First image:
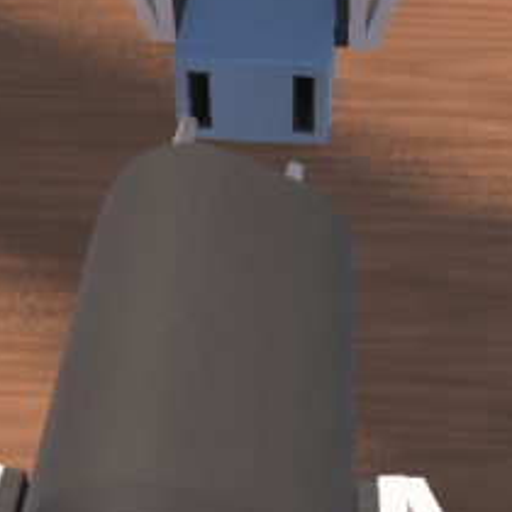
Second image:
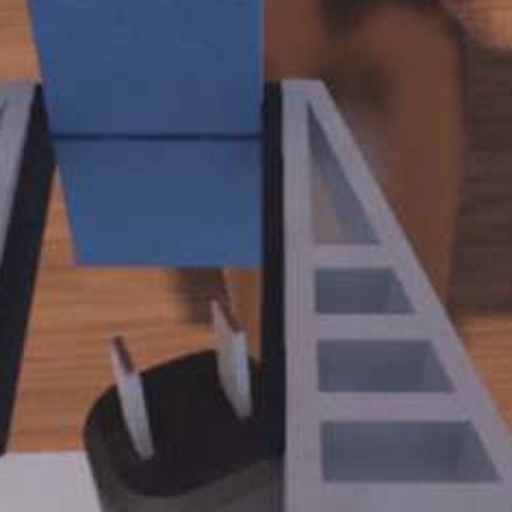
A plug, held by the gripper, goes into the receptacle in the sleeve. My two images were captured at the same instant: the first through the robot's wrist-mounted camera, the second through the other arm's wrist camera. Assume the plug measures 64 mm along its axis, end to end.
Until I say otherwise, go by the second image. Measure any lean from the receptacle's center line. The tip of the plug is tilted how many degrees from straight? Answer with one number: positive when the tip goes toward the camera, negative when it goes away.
-2°
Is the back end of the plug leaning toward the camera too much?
Yes
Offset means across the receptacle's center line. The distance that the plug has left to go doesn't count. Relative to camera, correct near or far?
Far
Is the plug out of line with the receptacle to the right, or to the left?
left
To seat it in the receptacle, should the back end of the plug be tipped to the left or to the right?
left
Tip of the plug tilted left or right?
Left
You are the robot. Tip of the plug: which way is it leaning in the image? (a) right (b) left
b
